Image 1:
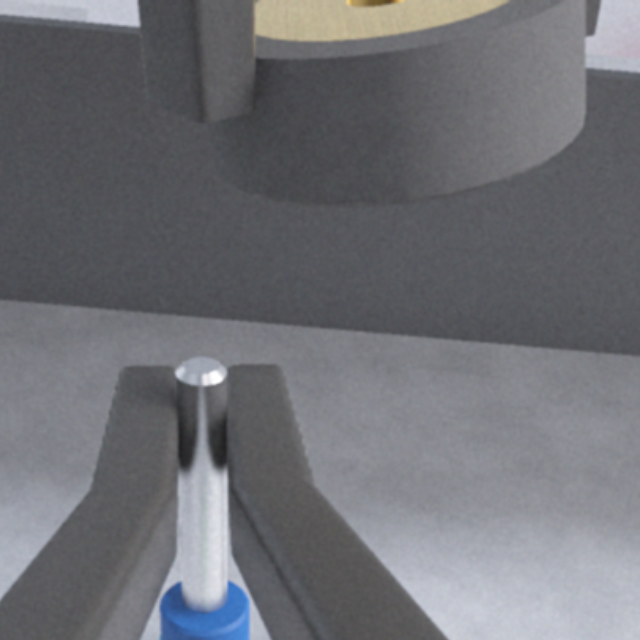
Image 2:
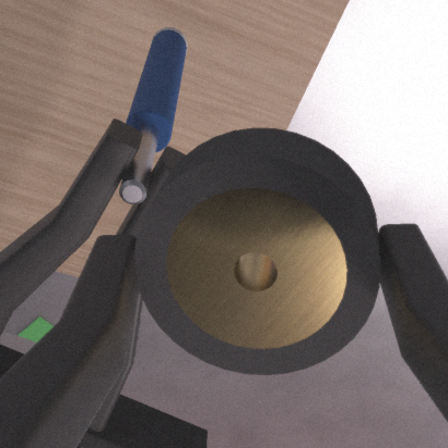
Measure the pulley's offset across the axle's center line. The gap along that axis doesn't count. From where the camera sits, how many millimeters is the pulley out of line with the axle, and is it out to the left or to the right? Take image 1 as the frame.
25 mm, to the right

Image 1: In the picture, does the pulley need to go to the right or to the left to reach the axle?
It needs to go to the left.

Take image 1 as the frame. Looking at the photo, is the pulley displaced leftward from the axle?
No

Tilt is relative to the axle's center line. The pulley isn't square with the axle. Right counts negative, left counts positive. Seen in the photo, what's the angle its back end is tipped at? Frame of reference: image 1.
9°

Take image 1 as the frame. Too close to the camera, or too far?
Too far.
